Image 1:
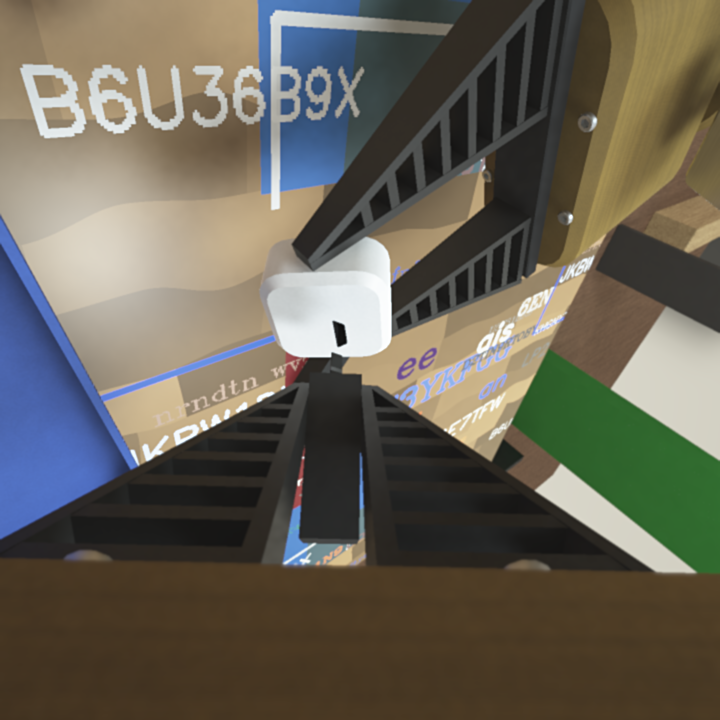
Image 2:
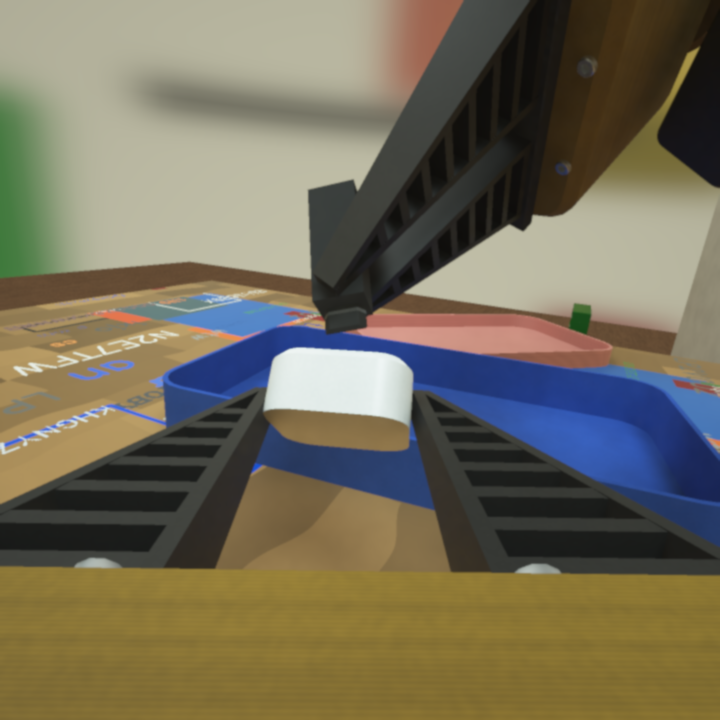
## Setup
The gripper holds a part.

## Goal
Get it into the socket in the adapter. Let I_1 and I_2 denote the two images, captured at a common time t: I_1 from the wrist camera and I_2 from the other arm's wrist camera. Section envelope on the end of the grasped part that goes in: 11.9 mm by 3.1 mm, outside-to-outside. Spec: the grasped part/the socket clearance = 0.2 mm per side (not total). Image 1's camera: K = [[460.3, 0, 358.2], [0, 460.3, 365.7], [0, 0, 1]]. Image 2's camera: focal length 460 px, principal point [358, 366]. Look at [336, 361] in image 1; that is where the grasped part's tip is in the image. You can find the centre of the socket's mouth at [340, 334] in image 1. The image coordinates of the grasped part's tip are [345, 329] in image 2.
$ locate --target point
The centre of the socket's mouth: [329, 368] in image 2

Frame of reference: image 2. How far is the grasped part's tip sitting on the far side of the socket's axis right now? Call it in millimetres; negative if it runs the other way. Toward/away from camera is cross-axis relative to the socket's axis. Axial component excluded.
-0.6
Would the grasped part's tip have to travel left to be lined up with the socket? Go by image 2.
yes
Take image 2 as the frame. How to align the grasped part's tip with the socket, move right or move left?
left
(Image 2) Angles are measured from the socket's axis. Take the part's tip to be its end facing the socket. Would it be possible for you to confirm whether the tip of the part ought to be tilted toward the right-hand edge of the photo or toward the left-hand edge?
It ought to be tilted toward the left-hand edge.
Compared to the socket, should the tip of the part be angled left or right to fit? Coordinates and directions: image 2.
Left.
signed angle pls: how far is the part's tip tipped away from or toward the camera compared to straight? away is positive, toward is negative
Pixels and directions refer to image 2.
-2°
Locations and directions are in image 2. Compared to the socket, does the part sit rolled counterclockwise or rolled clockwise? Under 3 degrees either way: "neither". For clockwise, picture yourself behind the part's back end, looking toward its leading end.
clockwise
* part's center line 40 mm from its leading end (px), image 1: [330, 517]
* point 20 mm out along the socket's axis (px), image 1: [335, 393]
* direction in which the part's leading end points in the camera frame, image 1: [0.02, -0.90, 0.43]
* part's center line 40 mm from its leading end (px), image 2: [337, 213]
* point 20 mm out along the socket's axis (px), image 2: [339, 302]
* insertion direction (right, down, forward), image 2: [-0.11, 0.92, -0.38]
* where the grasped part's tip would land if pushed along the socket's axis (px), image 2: [339, 369]
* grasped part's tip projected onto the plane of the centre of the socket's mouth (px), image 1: [339, 328]
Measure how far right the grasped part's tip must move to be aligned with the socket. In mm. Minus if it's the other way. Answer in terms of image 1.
0.4
